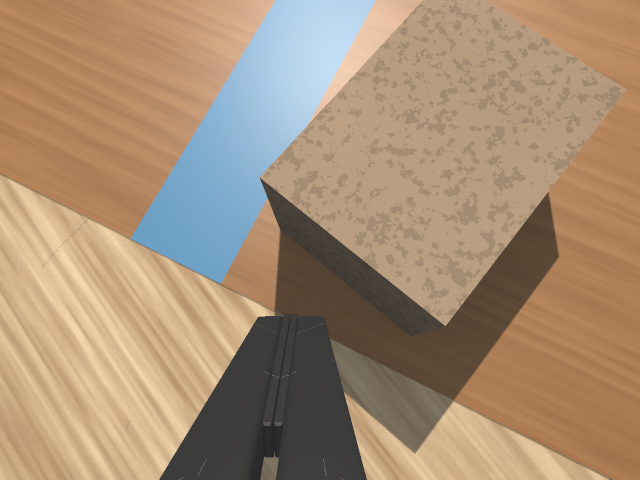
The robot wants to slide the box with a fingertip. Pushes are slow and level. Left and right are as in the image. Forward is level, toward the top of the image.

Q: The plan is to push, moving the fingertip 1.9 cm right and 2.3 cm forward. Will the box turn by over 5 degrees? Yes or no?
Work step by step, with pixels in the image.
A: The push goes from (291, 326) to (363, 238).
In the image, it goes mostly up.
The center of mass is at (427, 170). Projected to the push's height, it's at (435, 153).
The push's line passes through the center of mass.
Pushing up, through the center of mass, slides it with almost no turn.
Answer: No

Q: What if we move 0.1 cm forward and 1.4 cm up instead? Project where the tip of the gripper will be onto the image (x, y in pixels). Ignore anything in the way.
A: (286, 316)

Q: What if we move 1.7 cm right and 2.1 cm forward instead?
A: (358, 244)

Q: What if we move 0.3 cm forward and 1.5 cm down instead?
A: (296, 321)

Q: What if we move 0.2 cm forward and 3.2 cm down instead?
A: (300, 326)

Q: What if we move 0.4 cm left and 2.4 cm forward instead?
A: (276, 235)
